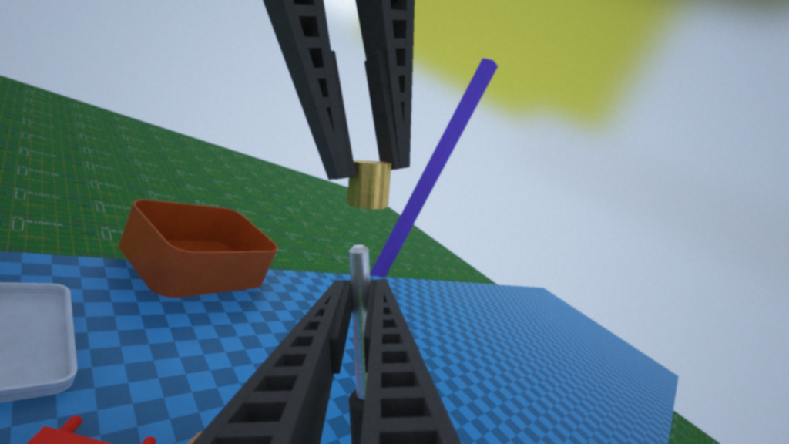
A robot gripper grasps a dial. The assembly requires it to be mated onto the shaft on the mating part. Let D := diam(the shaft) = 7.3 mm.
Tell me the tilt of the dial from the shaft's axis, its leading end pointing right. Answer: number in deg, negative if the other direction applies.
-6

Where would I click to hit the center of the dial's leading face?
[367, 204]

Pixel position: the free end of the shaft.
[358, 246]

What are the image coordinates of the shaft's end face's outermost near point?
[358, 247]

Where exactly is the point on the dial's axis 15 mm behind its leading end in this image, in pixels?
[370, 163]

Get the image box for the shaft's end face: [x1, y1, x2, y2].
[353, 244, 364, 247]

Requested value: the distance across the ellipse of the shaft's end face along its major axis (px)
11 px

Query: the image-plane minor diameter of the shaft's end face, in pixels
3 px

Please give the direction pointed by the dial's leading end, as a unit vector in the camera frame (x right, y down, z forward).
[-0.08, 0.97, 0.24]

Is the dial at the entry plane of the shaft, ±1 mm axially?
no

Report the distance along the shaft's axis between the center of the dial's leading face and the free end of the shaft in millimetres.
15.2 mm

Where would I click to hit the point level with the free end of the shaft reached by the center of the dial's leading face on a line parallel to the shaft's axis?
[369, 244]
